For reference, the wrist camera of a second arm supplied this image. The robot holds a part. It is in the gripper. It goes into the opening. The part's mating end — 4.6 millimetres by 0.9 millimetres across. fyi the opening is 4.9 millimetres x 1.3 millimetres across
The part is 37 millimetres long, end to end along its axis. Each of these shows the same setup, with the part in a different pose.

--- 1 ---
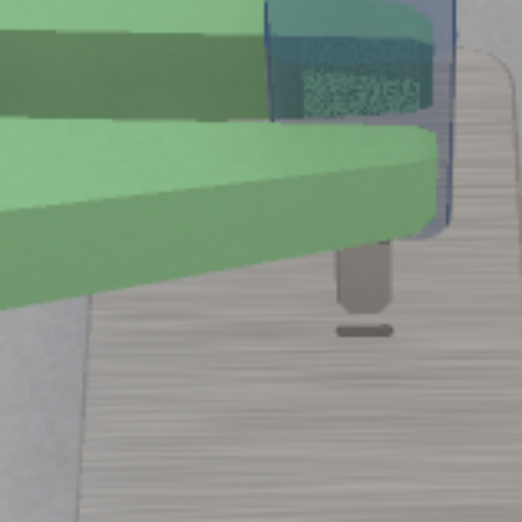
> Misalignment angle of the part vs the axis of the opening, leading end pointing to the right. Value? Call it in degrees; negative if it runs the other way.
0.0

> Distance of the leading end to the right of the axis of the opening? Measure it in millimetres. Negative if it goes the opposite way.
0.0

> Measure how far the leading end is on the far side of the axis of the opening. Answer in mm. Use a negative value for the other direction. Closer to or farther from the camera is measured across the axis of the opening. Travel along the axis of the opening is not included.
0.0

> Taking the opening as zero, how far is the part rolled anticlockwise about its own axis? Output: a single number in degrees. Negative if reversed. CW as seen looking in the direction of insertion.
0.0

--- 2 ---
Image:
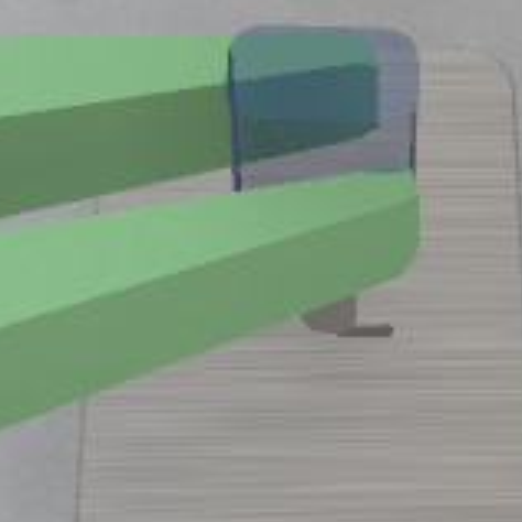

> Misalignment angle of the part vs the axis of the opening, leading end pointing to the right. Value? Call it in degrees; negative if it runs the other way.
-0.3

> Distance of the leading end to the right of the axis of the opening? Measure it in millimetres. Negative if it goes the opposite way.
-3.0

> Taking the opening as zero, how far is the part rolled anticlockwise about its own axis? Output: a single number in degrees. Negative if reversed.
-3.0

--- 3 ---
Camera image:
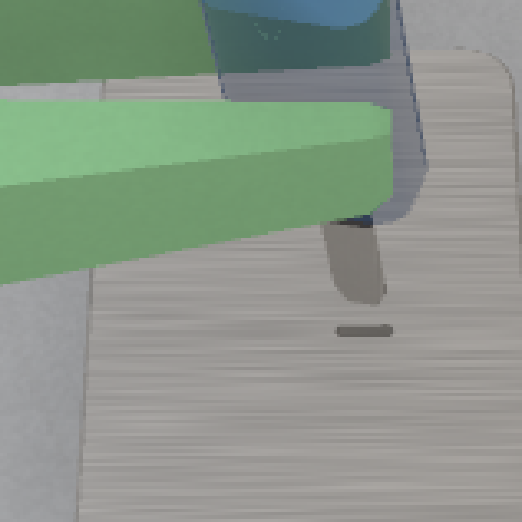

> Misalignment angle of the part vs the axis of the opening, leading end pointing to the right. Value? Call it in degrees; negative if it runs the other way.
7.1

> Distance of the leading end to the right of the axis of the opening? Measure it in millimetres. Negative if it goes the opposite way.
-0.1

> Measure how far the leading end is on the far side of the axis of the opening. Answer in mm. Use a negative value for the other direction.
0.0

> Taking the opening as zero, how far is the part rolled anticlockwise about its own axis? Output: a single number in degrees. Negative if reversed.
-19.5

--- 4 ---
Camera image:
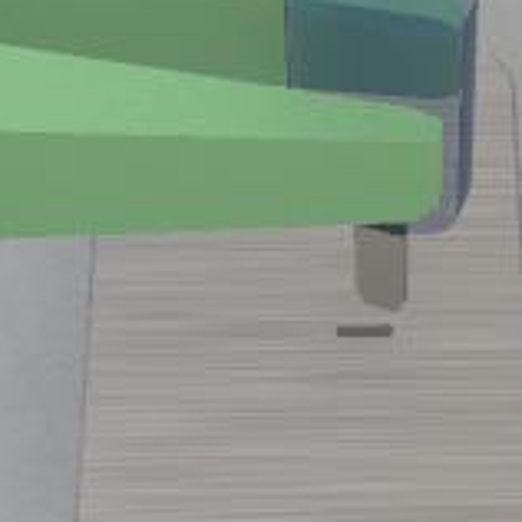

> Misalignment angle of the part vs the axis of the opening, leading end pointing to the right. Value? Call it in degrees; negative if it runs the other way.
-0.3

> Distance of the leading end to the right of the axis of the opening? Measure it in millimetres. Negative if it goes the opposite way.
1.4

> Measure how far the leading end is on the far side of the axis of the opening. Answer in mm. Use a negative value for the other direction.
1.8

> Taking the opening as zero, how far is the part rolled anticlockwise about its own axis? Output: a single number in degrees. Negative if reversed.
-20.9

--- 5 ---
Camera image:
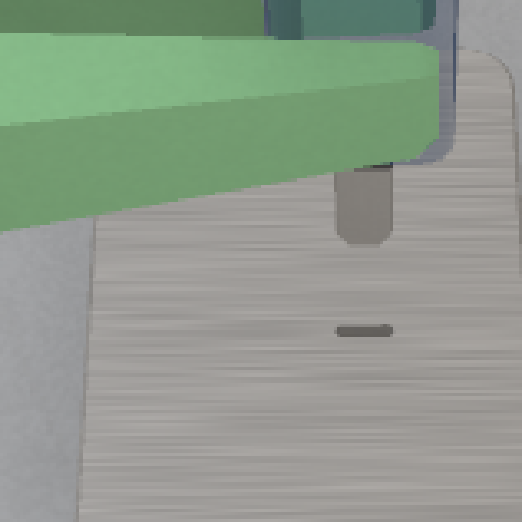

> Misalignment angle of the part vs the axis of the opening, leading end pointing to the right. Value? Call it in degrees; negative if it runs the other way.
0.0

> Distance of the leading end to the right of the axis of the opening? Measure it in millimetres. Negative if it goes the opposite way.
0.1

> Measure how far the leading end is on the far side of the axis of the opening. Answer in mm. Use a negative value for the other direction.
-0.1

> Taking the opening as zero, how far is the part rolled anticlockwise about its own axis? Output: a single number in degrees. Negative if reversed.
0.0

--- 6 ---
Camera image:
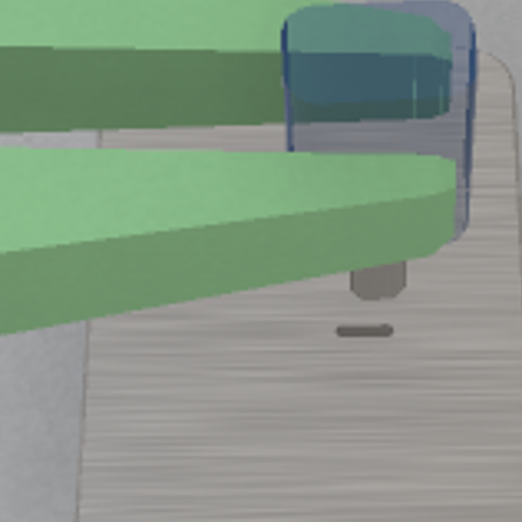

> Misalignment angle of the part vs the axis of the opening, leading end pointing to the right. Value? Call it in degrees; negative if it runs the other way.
-0.3

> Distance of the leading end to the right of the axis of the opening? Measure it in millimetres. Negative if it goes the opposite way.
1.1

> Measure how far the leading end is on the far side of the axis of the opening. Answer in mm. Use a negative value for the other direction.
0.3

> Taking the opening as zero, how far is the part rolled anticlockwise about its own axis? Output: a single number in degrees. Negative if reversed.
2.9

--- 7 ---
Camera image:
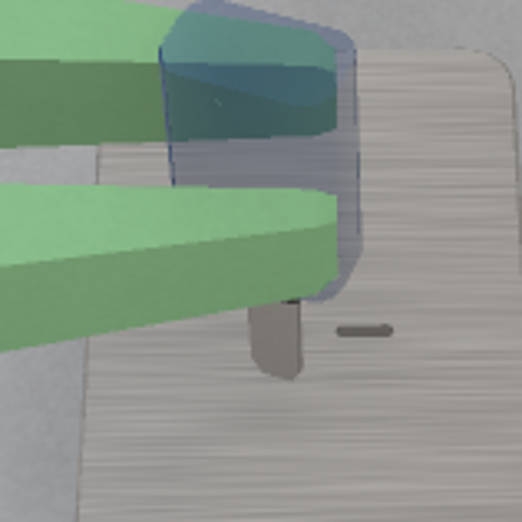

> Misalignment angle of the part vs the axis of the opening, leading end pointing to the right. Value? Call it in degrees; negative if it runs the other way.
0.4

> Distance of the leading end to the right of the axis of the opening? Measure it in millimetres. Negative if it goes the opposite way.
-7.3

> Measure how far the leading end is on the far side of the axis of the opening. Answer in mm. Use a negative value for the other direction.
-4.2

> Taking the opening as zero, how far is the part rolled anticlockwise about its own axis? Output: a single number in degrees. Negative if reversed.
-21.4

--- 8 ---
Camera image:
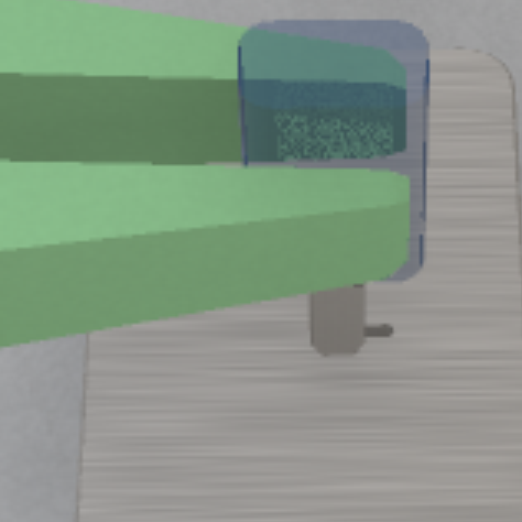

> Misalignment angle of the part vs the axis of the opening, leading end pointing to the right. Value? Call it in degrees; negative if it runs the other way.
-0.4

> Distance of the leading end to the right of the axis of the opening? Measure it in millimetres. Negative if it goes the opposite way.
-2.3

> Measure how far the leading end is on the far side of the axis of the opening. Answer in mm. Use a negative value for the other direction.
-2.2

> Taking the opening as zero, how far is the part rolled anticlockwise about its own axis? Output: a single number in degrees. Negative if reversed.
0.0
